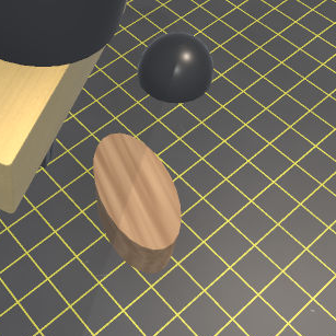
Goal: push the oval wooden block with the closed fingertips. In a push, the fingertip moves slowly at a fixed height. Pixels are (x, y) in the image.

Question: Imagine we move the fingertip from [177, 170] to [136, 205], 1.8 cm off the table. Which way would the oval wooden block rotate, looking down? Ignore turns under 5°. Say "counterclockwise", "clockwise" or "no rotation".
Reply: no rotation
